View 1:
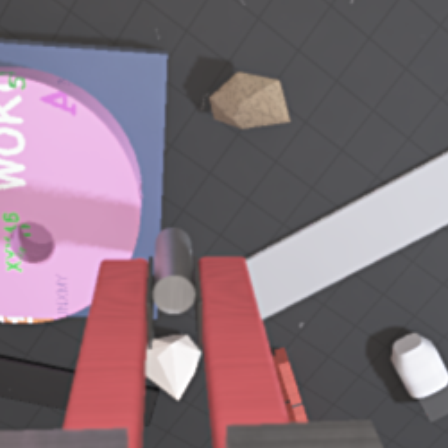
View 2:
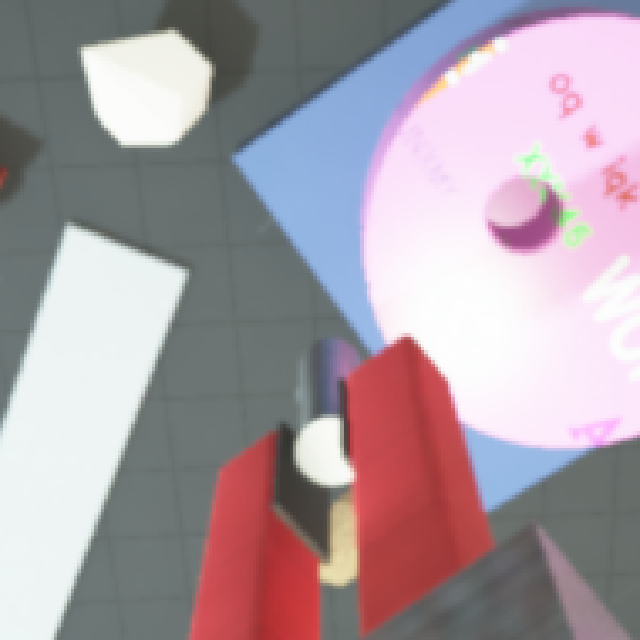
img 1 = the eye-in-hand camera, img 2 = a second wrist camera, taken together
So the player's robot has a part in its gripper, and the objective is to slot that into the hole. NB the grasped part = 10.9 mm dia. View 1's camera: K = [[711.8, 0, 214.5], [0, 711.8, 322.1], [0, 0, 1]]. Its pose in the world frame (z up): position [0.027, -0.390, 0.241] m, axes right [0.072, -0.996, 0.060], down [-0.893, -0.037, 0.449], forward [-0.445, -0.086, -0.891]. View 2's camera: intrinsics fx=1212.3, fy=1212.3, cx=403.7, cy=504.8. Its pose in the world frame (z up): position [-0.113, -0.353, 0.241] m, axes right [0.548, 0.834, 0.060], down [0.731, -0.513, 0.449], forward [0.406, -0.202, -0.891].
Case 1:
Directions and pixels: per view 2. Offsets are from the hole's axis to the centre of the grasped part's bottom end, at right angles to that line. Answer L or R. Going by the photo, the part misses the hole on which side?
L
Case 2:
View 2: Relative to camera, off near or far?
Far
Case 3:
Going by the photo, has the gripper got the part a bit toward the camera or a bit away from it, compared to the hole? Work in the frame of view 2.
A bit away from the camera, 17 mm.
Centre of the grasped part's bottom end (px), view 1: [172, 244]
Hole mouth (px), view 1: [31, 244]
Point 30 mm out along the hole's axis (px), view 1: [12, 283]
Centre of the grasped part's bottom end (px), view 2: [330, 367]
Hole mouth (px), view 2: [525, 213]
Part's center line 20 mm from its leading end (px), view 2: [331, 409]
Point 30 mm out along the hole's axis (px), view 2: [555, 260]
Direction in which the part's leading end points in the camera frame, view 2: [-0.06, -0.45, 0.89]
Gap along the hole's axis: 3 mm
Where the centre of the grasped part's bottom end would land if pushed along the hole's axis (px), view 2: [330, 361]
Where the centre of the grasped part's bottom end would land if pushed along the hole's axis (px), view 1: [172, 241]
